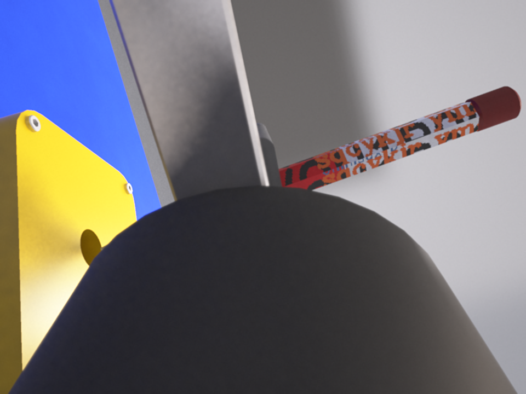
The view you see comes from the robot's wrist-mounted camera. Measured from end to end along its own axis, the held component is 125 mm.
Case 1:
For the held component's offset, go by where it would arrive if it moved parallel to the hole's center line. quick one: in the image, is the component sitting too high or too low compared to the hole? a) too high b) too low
b

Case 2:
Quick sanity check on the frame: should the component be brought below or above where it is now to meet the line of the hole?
Above

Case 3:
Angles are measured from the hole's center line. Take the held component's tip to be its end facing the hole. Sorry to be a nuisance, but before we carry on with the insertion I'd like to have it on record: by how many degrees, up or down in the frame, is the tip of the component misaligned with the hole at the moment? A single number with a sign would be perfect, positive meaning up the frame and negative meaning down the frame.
-5°

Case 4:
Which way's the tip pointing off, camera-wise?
Toward the camera.

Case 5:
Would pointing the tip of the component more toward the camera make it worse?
Yes
